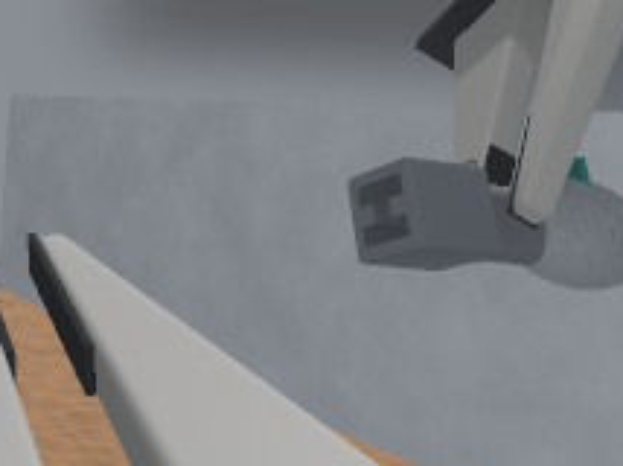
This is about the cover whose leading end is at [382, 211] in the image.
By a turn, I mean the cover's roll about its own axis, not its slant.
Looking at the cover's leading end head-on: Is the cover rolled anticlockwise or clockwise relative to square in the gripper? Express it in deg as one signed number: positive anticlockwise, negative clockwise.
-17.5
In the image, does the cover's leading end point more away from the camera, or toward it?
Toward
